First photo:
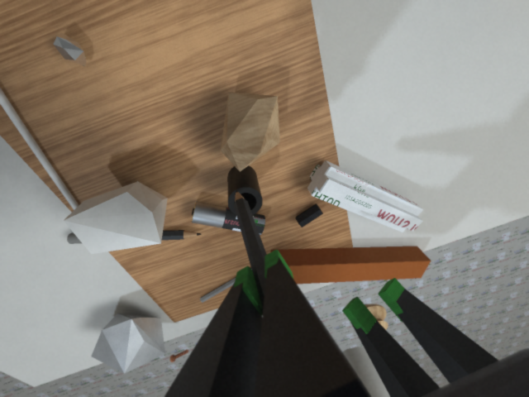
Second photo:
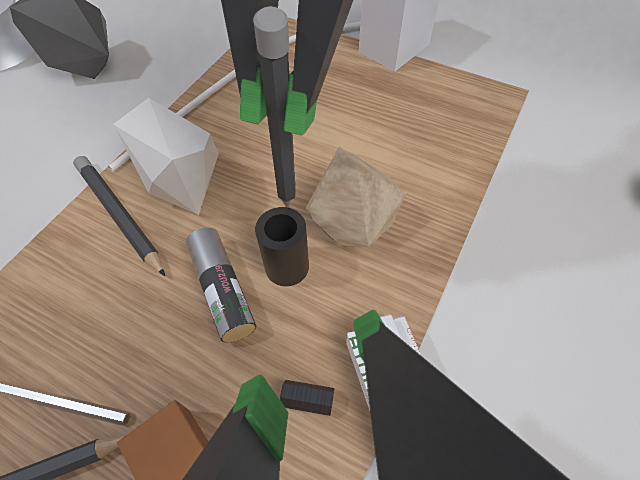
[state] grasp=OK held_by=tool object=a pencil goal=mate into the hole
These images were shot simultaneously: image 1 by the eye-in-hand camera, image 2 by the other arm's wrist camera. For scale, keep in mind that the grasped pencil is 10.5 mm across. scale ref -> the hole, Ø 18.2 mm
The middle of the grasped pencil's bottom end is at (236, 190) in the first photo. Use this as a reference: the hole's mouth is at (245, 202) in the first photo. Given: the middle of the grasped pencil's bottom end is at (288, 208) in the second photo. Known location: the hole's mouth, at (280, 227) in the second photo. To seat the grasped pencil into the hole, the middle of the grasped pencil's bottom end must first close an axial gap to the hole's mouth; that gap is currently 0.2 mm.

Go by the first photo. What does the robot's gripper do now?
Swing the pencil's rear end 7° to the left and 4° toward the viewer, pivoting on its leading end. Shift the pencil 6.1 mm to the right and 11.7 mm away from the viewer. Then push it straight in.
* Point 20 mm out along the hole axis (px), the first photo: (247, 216)
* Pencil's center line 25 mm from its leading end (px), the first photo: (242, 209)
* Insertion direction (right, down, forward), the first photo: [-0.13, -0.52, 0.85]
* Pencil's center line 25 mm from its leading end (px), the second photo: (286, 185)
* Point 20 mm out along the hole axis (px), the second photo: (277, 206)
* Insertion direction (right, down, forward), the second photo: [0.02, 0.53, 0.85]
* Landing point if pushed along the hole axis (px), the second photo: (288, 208)
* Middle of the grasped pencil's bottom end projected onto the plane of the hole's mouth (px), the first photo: (236, 190)
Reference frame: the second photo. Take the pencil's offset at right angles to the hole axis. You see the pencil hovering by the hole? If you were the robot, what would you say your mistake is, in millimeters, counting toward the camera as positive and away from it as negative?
-11.9 mm
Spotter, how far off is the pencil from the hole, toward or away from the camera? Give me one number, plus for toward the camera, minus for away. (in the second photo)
-11.9 mm
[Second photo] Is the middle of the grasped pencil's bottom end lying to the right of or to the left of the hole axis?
Right
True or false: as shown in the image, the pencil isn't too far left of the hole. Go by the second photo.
True
